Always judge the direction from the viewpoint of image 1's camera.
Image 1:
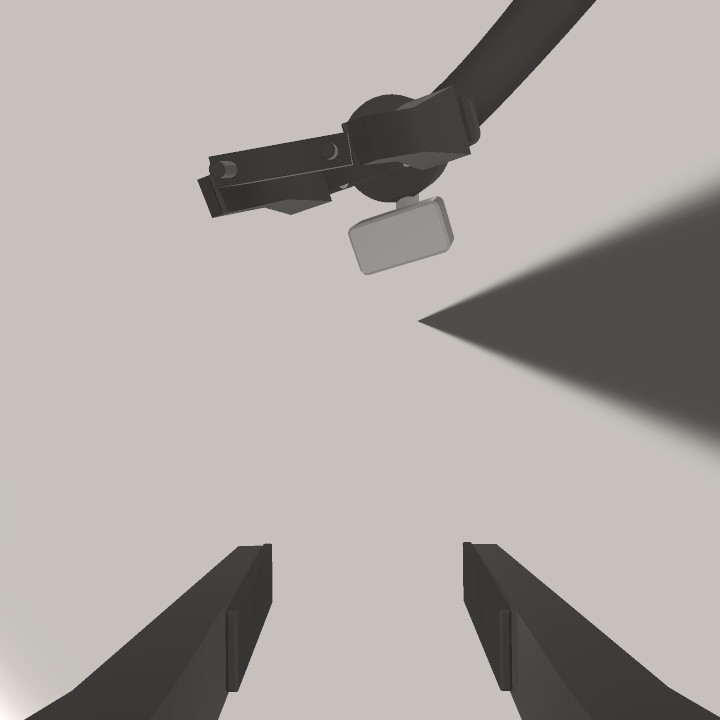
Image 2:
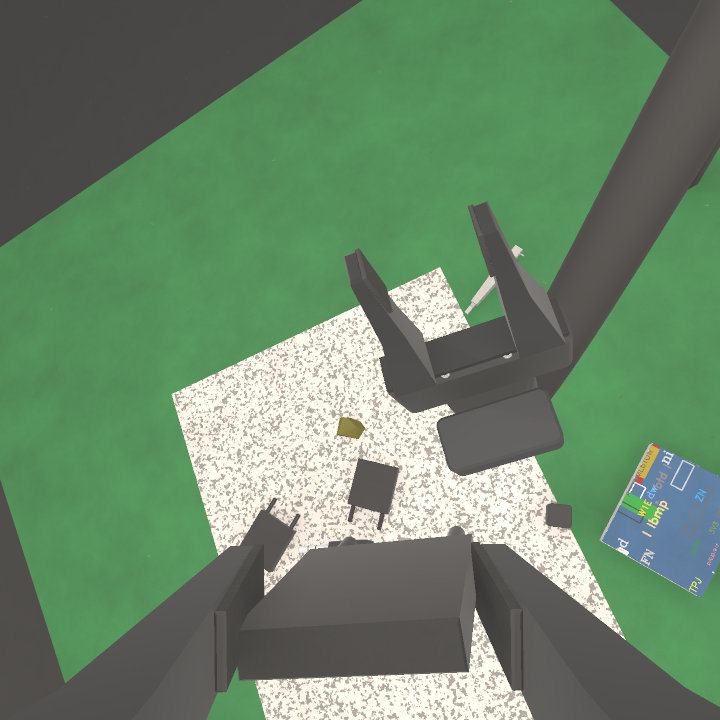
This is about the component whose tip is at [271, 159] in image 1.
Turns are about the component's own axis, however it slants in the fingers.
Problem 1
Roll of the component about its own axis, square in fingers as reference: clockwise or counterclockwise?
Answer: clockwise
